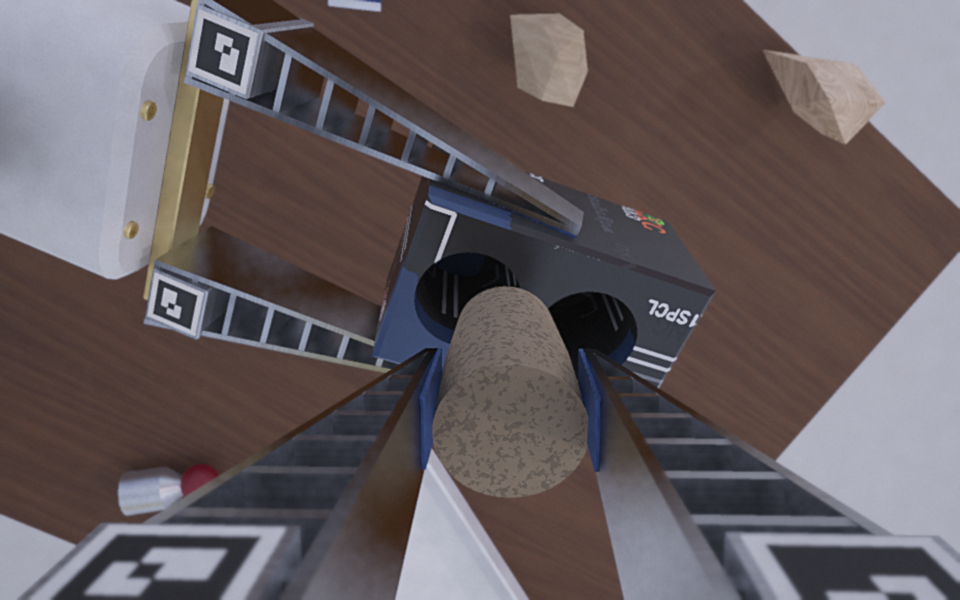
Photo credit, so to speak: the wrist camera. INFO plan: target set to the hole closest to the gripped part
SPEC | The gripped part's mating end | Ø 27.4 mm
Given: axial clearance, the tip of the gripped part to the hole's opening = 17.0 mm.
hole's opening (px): (468, 301)
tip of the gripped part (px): (505, 330)
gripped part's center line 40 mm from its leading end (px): (510, 425)
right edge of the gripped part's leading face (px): (553, 328)
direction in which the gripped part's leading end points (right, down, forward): [0.01, -0.40, 0.91]
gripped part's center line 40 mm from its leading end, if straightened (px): (517, 439)
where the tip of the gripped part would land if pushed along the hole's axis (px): (501, 297)
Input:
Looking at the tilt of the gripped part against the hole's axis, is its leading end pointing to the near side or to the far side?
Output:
far side
